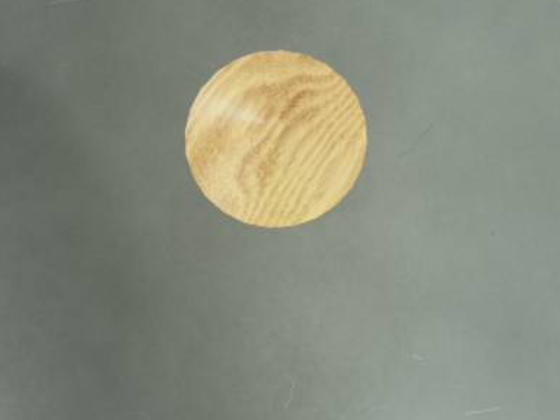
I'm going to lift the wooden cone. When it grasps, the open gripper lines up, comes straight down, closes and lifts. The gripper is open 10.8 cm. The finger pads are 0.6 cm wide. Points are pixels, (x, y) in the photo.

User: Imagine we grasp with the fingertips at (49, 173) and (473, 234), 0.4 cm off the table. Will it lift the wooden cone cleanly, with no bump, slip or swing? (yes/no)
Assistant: no
